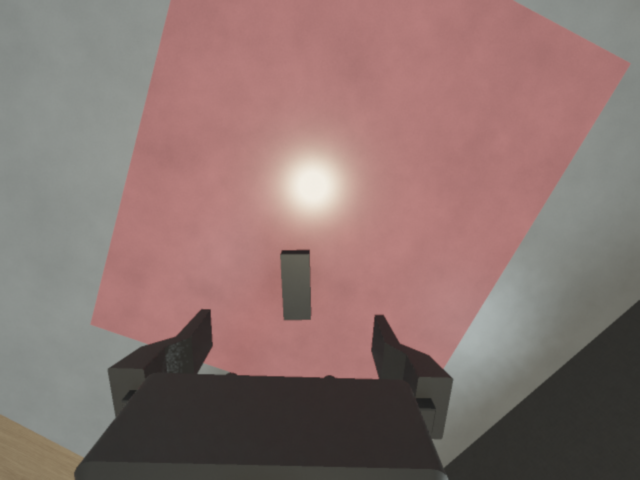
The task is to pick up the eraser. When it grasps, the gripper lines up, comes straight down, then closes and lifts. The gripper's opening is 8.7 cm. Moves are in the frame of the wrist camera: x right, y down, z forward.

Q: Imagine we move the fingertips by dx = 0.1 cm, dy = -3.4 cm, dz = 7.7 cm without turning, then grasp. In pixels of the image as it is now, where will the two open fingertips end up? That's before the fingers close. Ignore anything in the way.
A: (247, 256) and (356, 260)

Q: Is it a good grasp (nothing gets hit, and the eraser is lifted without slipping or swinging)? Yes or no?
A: Yes
